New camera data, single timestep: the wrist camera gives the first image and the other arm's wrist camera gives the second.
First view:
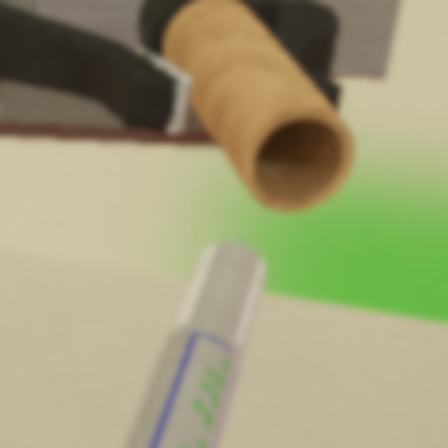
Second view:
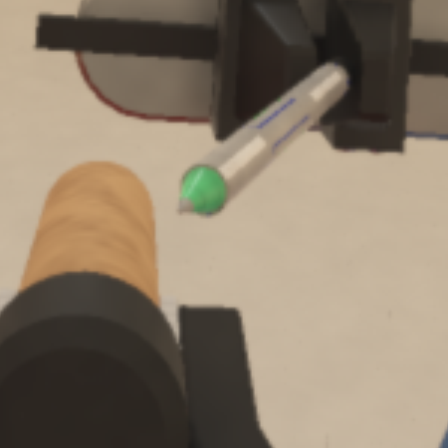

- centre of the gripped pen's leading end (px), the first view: (241, 239)
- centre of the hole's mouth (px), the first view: (298, 160)
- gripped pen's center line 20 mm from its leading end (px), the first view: (217, 311)
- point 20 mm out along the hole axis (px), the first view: (354, 236)
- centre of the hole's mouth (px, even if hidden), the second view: (98, 217)
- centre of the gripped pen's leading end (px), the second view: (179, 211)
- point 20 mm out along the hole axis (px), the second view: (103, 175)
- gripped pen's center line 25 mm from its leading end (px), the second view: (235, 163)
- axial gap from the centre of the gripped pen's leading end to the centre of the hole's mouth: 15.6 mm
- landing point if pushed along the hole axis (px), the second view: (184, 249)
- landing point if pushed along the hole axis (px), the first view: (206, 181)

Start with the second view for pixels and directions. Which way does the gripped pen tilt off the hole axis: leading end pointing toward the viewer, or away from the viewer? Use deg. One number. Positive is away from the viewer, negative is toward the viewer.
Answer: 1

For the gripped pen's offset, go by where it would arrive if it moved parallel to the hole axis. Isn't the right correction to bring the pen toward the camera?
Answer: Yes

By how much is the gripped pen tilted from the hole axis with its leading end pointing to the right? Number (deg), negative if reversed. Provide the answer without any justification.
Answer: -22
